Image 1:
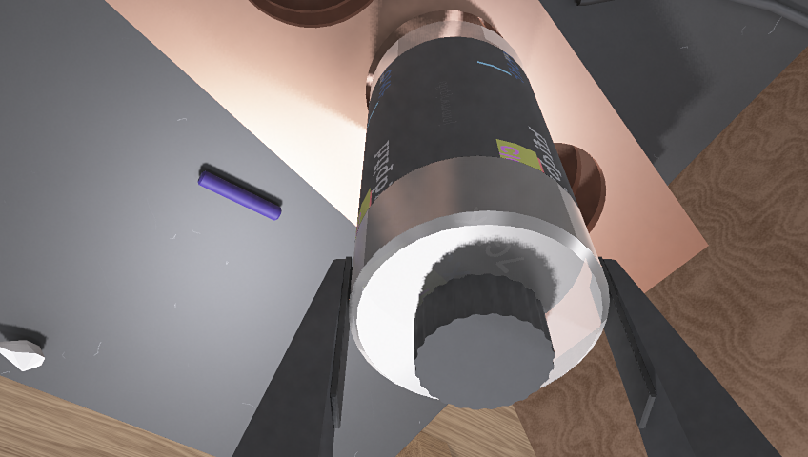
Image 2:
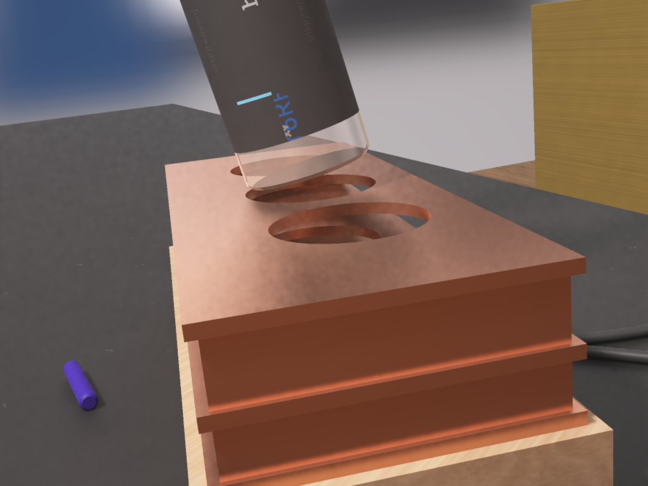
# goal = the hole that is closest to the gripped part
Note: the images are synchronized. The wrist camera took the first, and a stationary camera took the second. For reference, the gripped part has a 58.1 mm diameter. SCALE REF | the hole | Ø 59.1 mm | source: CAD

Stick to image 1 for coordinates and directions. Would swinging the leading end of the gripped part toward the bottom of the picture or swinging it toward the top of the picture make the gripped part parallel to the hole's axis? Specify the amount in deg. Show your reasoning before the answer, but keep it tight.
Leading end at [448, 96]
50 mm back along its center line: [457, 165]
If it were straight, that would be at [488, 148]
The difference has a component of 16.6 px toward the bottom of the picture
At about 3.02 px/mm, that's 16.6 / 3.02 = 5.5 mm
Its rear end leans asin(5.5 / 50) = 6° that way, so its leading end points toward the top of the picture
Answer: Down, 6°
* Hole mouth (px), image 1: [442, 89]
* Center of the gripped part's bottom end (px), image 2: [309, 168]
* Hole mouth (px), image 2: [310, 187]
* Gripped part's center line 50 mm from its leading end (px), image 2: [272, 59]
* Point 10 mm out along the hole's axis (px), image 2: [308, 165]
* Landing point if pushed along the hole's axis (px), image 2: [311, 187]
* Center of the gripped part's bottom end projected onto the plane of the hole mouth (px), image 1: [443, 89]
